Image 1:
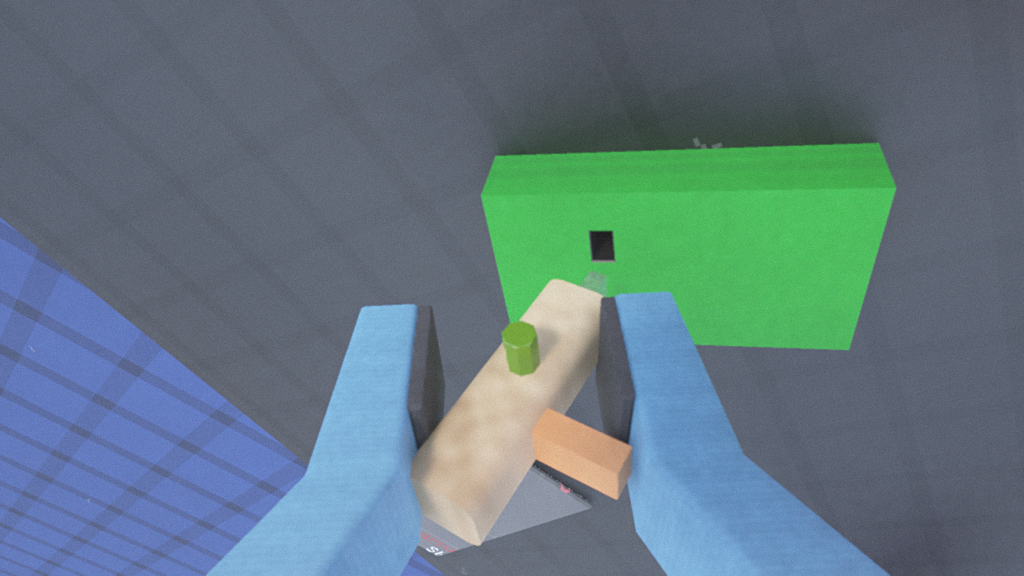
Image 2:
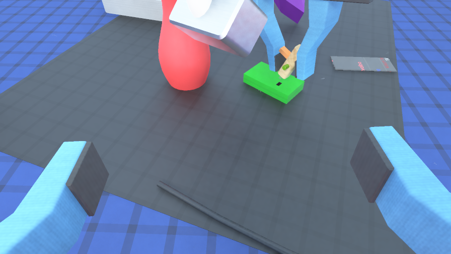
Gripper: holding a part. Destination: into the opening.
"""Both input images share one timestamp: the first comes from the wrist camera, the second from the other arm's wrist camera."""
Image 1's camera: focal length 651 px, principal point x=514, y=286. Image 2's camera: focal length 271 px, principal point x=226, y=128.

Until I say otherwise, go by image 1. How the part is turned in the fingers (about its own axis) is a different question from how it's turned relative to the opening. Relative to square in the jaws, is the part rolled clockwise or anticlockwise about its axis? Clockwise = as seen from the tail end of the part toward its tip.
Anticlockwise
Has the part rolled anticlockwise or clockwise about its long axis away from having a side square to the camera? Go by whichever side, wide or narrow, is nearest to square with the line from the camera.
Anticlockwise
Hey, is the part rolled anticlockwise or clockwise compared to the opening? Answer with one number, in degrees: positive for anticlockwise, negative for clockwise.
-4
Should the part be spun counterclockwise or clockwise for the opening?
Counterclockwise
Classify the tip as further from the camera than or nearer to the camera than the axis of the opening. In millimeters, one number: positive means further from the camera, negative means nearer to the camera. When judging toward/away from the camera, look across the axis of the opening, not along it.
+2
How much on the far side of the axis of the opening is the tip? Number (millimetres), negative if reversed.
+2
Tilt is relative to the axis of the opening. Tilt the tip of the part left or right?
Left
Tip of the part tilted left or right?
Right
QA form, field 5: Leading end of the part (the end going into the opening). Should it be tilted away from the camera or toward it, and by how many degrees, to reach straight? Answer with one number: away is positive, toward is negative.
4°
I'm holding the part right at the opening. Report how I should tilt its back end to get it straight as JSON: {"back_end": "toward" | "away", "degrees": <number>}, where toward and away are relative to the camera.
{"back_end": "toward", "degrees": 4}
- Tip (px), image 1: x=599, y=285
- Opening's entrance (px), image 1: x=602, y=246
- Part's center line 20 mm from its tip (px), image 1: x=515, y=404
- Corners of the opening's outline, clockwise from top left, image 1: x=589, y=231, x=611, y=231, x=613, y=261, x=592, y=261
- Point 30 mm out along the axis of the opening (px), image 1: x=575, y=446
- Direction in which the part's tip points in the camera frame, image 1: [0.53, -0.64, 0.55]
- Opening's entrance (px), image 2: x=278, y=83
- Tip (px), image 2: x=280, y=77
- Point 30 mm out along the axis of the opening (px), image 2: x=284, y=52
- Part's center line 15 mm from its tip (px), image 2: x=289, y=66
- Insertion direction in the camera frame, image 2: [0.00, 0.69, 0.72]
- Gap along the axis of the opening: 6 mm
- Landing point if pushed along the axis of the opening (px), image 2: x=279, y=83
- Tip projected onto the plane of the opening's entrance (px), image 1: x=603, y=255
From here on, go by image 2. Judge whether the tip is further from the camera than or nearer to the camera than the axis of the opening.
Further
